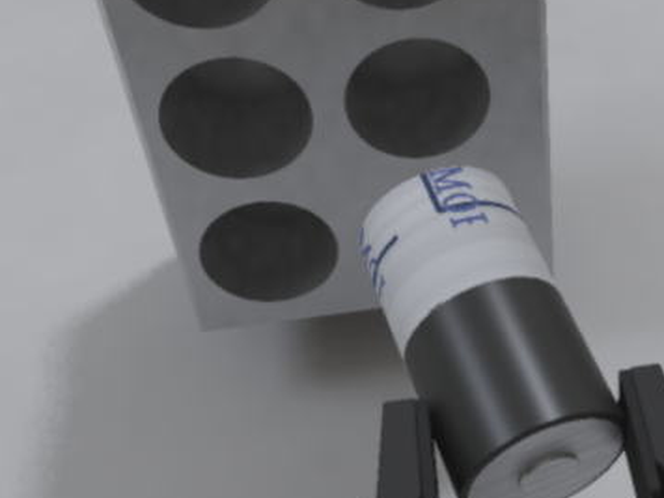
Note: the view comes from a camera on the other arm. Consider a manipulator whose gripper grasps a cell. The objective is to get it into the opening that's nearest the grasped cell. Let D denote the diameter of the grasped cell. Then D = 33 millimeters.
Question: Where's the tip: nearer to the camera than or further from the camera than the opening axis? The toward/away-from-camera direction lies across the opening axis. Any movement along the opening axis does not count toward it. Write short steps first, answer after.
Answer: Tip at (435, 222), opening at (418, 100)
Gap along the axis ≈ 40.5 mm
Pushed straight in, it lands at (420, 112)
Its miss has a component of 11.8 px further from the camera
Scale that way ≈ 3.48 px/mm
Offset = 11.8 / 3.48 = 3.4 mm
Answer: further

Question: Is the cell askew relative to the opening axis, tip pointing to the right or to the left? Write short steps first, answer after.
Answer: Tip at (435, 222)
50 mm back along its center line: (524, 418)
If it were straight, that would be at (460, 406)
The difference has a component of 62.8 px to the right
At about 5.6 px/mm, that's 62.8 / 5.6 = 11.2 mm
Its back end leans asin(11.2 / 50) = 13° that way, so its tip points to the left
Answer: left

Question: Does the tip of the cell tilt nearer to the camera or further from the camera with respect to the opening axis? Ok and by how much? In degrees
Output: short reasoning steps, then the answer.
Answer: If it were straight, the cell would be seen about 41° from end-on
It's seen about 52° from end-on
Its back end leans 52 - 41 = 11° further from the camera, so its tip points nearer to the camera
Answer: nearer, 11°
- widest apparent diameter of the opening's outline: 146 px
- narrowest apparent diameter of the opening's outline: 119 px
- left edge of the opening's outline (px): (345, 109)
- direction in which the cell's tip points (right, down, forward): [-0.40, -0.70, 0.59]
